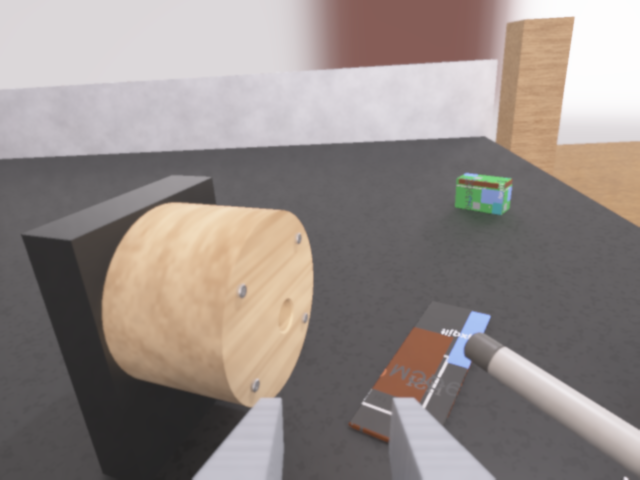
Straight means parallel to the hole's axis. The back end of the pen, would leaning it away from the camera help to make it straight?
Yes
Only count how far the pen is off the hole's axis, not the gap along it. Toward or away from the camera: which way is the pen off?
Toward the camera
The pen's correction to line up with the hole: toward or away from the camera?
Away
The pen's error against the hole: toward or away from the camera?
Toward
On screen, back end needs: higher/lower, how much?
Higher, 24°
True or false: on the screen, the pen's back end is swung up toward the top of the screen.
False
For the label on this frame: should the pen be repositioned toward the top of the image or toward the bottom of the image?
Bottom
